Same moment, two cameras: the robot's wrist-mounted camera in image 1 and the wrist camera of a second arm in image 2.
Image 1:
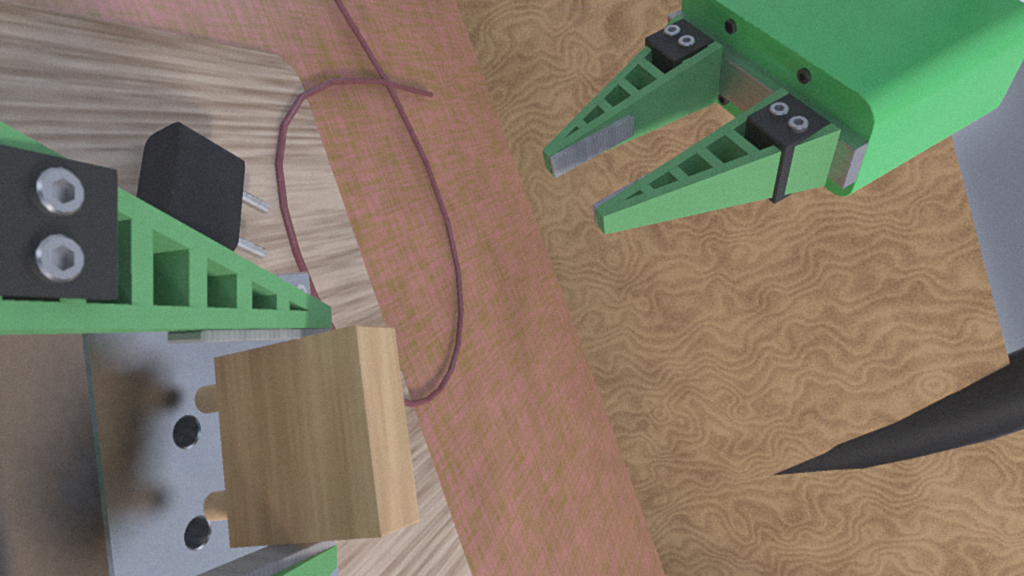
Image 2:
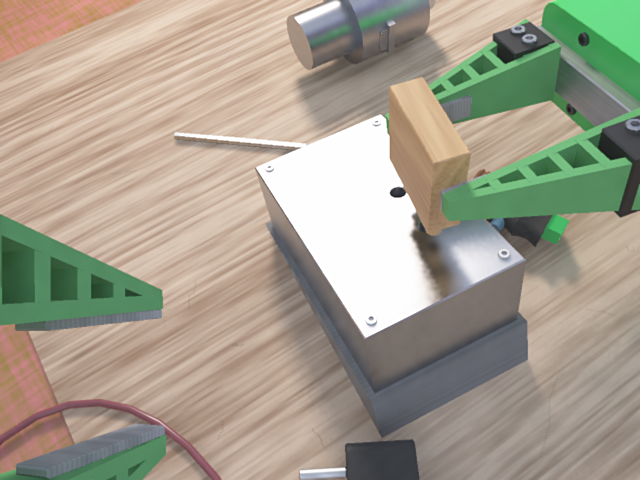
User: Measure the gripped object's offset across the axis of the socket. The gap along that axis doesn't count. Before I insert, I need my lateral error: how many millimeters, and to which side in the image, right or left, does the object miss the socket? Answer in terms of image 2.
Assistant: 3.7 mm, right

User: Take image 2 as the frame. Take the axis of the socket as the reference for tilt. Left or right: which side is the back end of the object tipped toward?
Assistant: Right

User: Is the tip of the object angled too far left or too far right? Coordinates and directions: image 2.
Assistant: Too far left

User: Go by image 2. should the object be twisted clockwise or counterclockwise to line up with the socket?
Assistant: counterclockwise

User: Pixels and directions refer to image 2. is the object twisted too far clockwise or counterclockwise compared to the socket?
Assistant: clockwise

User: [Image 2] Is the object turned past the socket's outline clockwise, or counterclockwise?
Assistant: clockwise

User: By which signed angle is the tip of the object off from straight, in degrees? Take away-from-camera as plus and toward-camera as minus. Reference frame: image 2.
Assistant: +7°

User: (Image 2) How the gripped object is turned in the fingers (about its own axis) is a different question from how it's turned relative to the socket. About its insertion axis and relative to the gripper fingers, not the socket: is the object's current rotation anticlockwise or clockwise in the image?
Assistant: clockwise

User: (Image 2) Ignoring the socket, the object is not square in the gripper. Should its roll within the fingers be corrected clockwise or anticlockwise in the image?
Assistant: Anticlockwise

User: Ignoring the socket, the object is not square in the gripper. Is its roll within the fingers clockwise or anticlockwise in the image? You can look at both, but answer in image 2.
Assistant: Clockwise

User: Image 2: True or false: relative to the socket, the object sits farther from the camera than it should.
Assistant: False

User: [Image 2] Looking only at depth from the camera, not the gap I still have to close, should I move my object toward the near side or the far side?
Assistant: Toward the far side.
